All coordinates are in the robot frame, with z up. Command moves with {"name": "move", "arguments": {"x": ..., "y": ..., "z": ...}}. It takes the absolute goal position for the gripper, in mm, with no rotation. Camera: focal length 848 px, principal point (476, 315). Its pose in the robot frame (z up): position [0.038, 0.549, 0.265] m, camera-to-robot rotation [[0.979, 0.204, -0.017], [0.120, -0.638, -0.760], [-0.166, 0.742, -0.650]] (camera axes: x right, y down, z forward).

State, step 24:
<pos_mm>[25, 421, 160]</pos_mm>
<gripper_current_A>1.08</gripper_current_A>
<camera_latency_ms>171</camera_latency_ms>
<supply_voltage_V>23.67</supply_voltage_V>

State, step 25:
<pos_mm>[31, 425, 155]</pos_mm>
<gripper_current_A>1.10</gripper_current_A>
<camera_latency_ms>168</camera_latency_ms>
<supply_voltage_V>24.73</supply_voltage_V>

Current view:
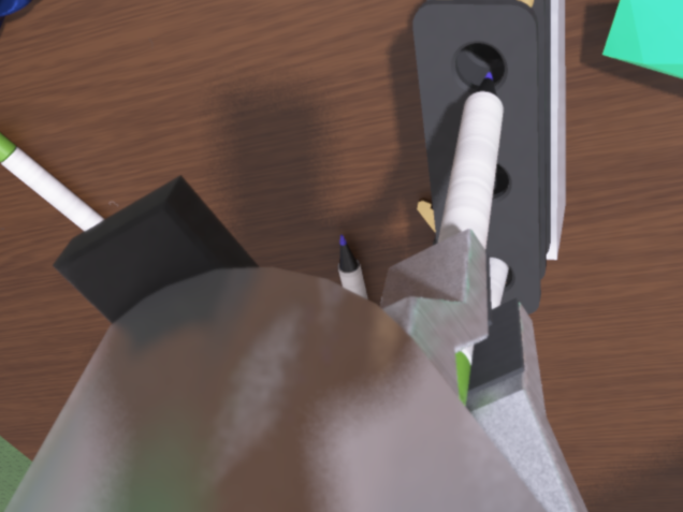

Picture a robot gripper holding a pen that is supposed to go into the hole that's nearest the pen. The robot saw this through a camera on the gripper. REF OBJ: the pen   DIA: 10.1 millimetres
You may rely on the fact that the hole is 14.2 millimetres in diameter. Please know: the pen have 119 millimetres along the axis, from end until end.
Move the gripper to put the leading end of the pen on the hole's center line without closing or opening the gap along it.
{"name": "move", "arguments": {"x": 27, "y": 422, "z": 155}}
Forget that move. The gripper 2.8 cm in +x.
{"name": "move", "arguments": {"x": 59, "y": 425, "z": 155}}
